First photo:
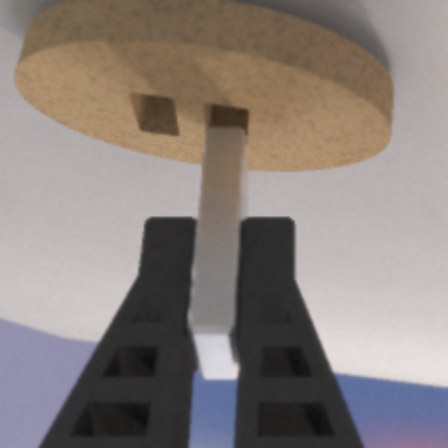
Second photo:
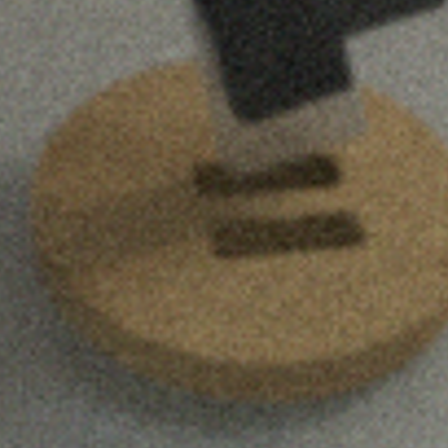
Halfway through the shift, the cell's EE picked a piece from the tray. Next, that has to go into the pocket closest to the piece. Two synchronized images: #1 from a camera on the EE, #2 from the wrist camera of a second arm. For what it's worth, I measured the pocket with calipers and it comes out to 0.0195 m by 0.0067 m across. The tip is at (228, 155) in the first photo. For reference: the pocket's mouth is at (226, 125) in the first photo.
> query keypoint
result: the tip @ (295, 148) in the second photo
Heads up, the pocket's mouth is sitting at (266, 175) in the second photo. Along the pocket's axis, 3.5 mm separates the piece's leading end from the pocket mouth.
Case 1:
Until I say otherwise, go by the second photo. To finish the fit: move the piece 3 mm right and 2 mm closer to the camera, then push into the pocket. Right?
Not yet. That move goes the wrong way. Swing the piece's rear end 15° right, pivoting on its tip. Turn it 5° clockwise, as seen from its rear end. Move the piece 3 mm left and 2 mm closer to the camera. Then guide it straight in.
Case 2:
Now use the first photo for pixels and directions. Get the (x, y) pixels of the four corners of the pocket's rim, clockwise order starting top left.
(203, 102), (249, 108), (247, 146), (206, 140)
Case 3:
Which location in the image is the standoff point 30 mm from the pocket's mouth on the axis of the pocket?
(191, 337)
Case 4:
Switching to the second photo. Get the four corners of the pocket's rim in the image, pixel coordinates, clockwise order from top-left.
(188, 164), (333, 152), (346, 186), (197, 199)
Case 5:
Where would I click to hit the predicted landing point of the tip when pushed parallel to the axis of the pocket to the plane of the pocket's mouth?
(293, 168)
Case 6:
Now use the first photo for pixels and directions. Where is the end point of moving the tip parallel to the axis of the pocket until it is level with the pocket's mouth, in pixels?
(232, 133)
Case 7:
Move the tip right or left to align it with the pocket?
Left
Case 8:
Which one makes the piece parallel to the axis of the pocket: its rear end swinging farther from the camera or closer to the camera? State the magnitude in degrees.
15° farther
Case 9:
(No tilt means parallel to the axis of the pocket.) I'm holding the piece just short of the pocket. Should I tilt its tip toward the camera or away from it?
Toward the camera.
